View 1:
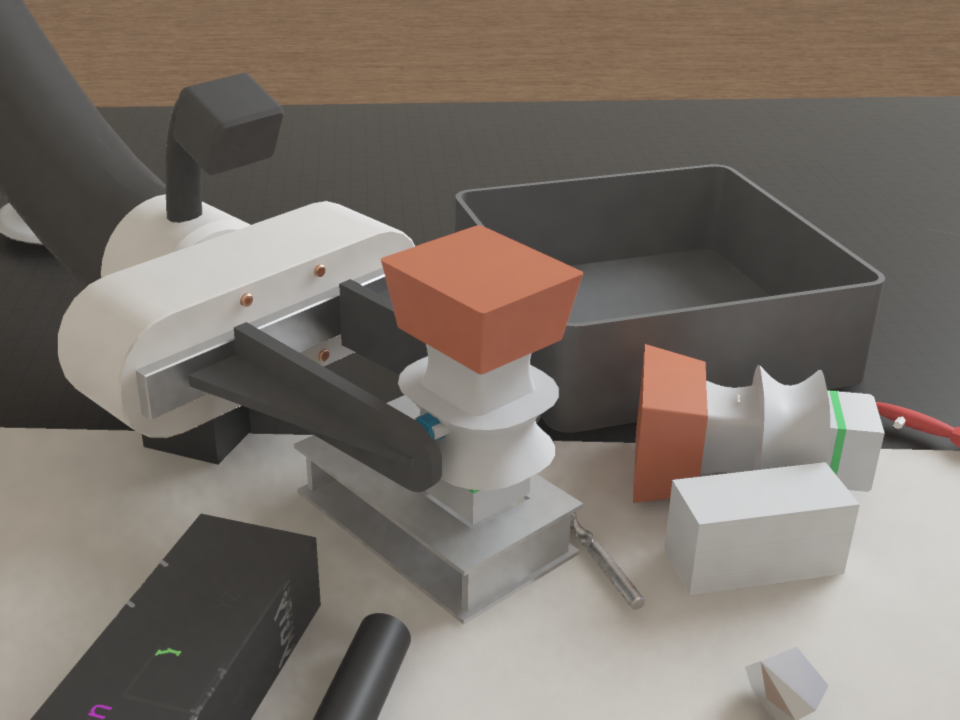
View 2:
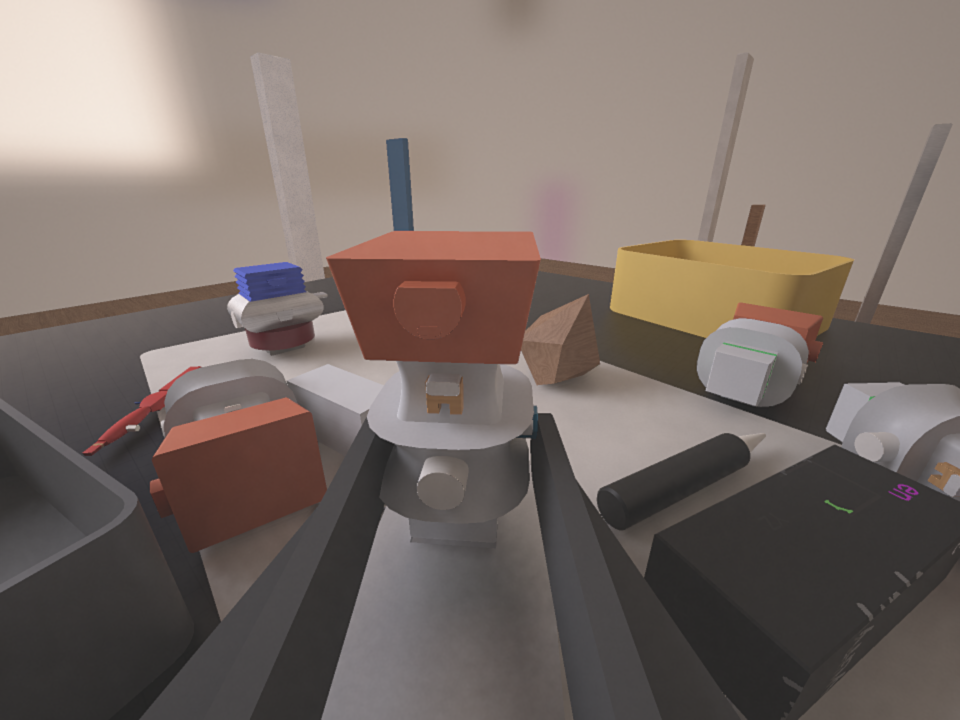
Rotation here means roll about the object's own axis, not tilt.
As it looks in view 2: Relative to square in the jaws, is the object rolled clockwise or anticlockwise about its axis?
clockwise
